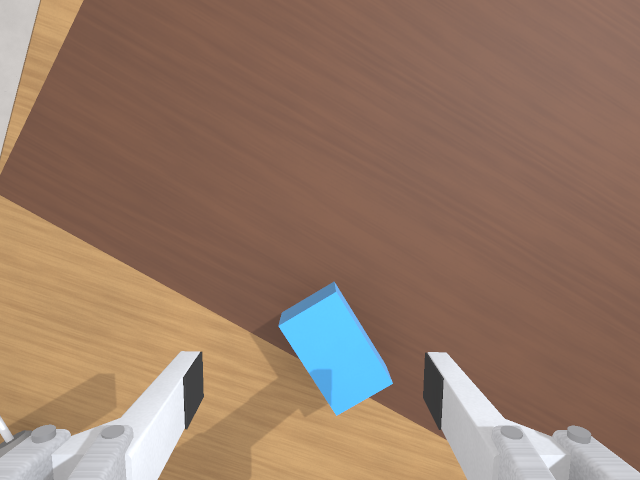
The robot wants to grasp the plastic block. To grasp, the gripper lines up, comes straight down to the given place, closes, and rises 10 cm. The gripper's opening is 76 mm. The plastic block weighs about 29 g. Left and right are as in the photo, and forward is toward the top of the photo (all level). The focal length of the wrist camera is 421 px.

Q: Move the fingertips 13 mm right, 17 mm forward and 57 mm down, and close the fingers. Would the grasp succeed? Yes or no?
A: No

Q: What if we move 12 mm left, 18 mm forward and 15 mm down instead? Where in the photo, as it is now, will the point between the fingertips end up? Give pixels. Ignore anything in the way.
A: (281, 312)

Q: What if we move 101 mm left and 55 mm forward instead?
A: (1, 214)

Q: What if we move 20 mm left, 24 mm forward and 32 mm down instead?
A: (266, 285)

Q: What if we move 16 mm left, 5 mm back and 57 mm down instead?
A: (281, 330)
